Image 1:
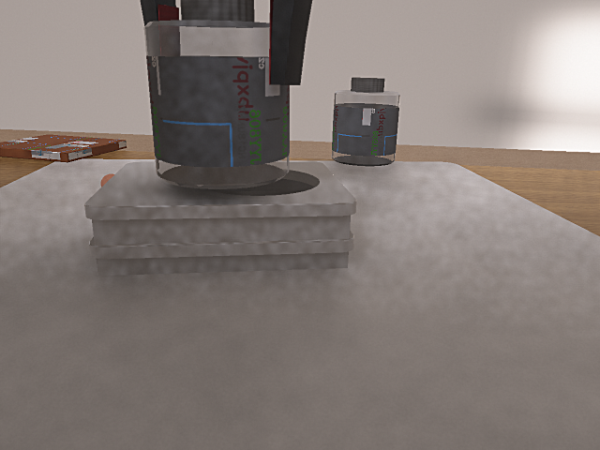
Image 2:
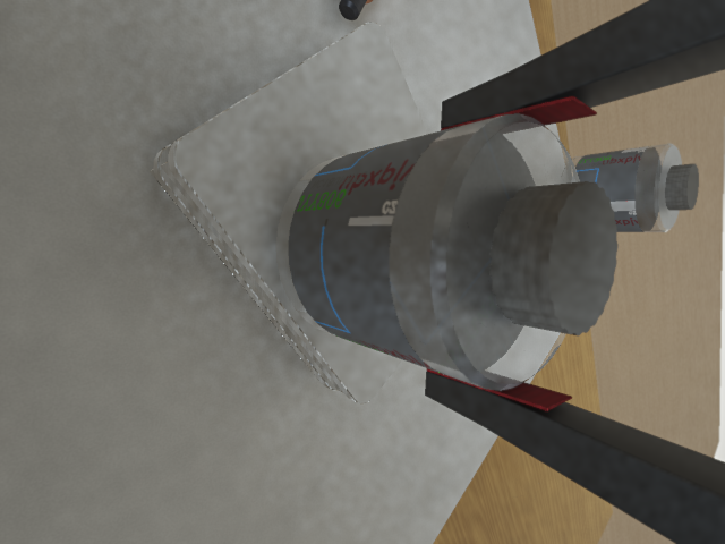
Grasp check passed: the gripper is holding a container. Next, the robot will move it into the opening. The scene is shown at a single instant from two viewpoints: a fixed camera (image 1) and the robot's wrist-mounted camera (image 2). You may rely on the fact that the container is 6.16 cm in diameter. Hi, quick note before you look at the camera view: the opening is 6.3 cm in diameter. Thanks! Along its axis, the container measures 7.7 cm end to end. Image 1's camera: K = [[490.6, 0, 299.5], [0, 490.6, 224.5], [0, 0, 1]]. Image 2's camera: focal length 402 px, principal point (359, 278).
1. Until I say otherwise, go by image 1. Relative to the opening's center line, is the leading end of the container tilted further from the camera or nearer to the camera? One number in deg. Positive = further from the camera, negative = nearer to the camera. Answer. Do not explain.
1.2

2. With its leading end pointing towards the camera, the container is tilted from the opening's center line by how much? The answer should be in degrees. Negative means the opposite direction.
-1.2

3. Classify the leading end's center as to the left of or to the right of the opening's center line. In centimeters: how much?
1.65 cm left

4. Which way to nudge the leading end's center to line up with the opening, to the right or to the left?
right

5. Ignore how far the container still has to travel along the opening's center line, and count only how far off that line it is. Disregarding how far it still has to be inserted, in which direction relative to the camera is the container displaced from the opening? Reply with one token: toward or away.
toward

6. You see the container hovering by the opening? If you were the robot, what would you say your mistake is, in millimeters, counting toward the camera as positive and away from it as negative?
+15.1 mm
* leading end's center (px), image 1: (224, 173)
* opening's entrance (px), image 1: (258, 180)
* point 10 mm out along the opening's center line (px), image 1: (258, 160)
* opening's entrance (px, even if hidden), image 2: (385, 257)
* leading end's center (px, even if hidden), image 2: (353, 248)
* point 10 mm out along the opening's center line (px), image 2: (403, 258)
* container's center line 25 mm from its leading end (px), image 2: (403, 250)
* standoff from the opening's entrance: 0.68 cm
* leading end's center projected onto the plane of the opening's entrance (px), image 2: (341, 247)
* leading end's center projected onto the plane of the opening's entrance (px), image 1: (224, 187)

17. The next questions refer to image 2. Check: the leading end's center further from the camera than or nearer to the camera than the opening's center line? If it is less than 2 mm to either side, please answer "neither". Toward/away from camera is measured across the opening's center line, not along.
nearer

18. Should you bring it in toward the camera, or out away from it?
Out away from it
